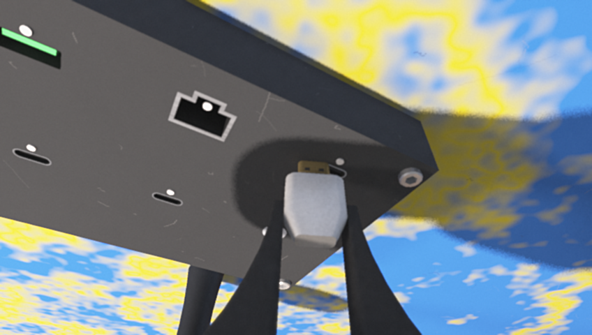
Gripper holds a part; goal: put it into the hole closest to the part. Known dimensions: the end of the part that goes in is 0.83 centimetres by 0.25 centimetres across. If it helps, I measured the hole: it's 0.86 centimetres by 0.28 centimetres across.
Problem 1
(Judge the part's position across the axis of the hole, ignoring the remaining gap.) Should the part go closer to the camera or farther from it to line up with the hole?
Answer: Farther

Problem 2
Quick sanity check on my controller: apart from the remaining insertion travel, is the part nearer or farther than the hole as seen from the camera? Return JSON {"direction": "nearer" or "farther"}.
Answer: {"direction": "nearer"}

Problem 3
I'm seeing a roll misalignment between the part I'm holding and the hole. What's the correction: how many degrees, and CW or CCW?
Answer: 24° CW

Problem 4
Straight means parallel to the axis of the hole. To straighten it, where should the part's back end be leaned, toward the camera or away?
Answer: It should be leaned away from the camera.

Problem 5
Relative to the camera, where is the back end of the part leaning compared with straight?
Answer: Toward the camera

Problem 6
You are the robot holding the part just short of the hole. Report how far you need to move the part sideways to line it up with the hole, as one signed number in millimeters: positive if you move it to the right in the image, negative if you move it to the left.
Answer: +5 mm
